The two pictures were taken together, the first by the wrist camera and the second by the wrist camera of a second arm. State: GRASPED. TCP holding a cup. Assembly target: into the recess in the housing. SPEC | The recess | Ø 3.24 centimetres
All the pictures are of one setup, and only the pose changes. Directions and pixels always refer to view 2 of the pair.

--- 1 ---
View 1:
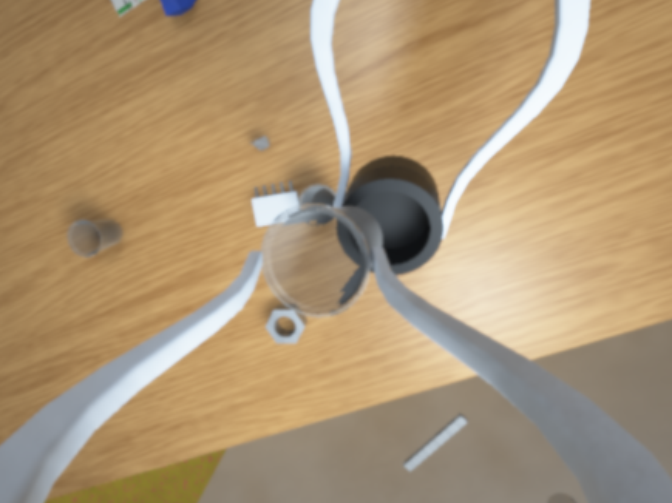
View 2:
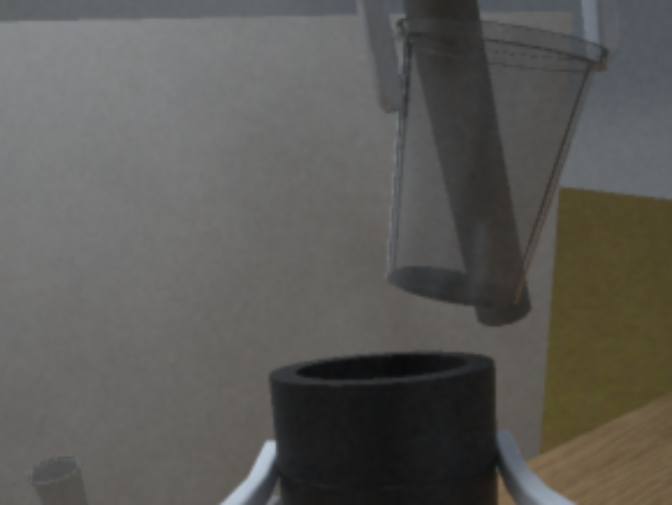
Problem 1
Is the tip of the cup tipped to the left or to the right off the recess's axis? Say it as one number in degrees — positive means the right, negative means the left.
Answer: -12.6

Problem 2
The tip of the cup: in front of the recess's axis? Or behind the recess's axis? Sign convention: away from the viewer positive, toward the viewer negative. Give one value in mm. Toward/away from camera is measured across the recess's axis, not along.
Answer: +1

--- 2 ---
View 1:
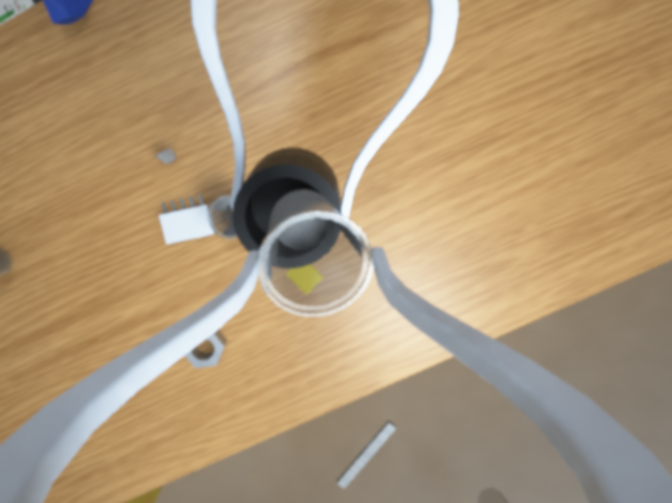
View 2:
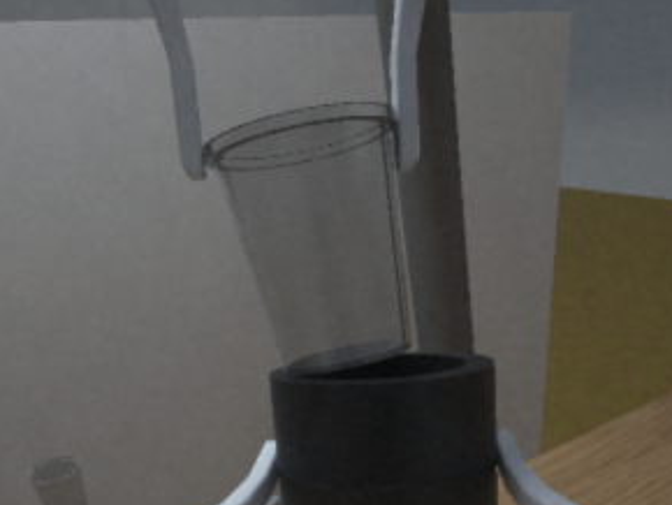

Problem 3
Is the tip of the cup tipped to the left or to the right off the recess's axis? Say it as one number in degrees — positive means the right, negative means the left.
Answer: +8.1

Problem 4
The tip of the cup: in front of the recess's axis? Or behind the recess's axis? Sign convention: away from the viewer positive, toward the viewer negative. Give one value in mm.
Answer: 0

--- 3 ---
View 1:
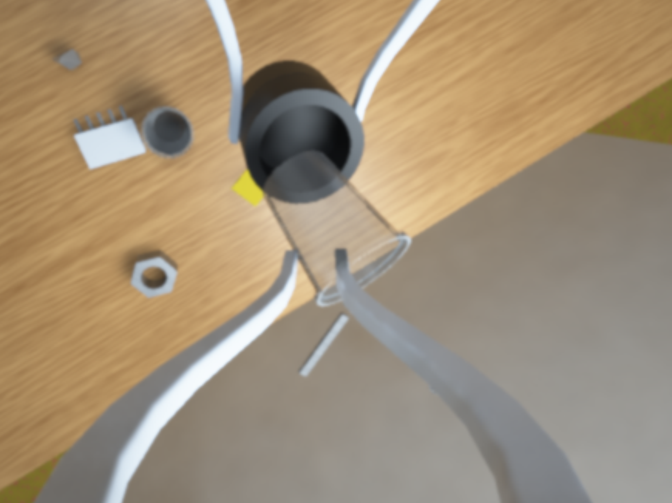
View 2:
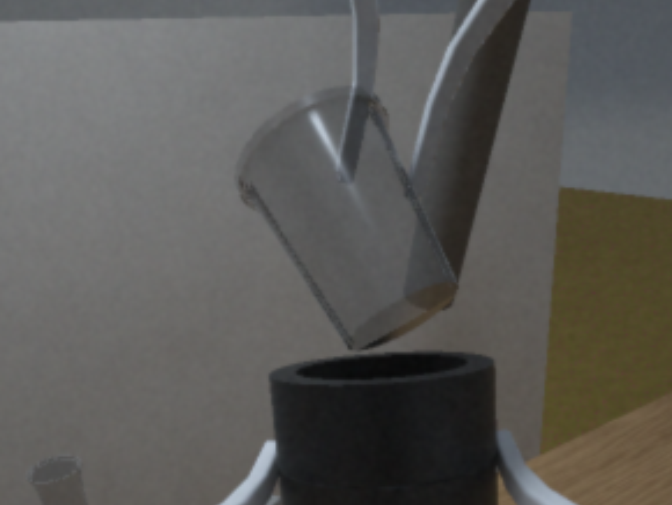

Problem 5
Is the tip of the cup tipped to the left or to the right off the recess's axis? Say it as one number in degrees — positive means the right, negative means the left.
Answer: +24.8

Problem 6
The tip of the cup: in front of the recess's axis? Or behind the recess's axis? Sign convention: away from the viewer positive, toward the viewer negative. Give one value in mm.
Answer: +6

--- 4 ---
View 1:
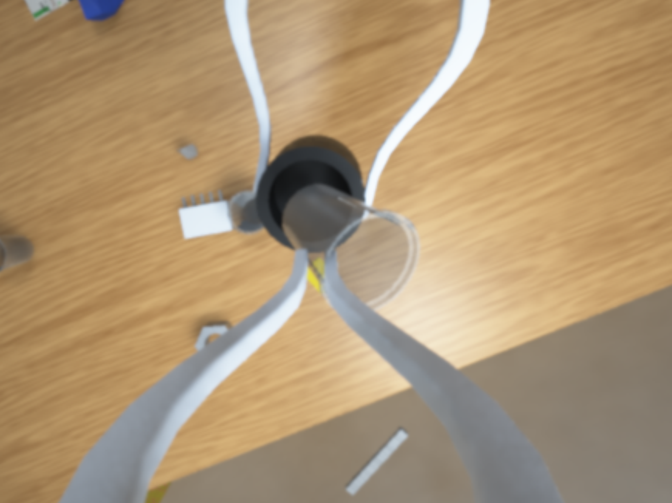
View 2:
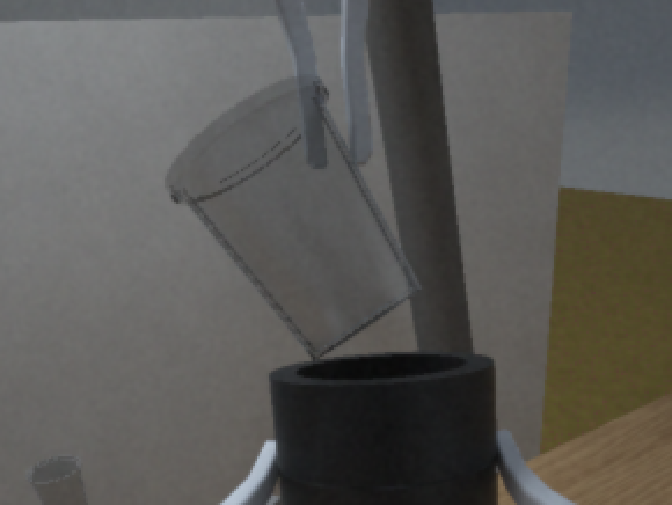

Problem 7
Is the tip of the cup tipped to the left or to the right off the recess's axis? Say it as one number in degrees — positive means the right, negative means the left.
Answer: +29.9

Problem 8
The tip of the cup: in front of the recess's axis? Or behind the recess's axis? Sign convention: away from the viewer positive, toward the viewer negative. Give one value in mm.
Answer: +3
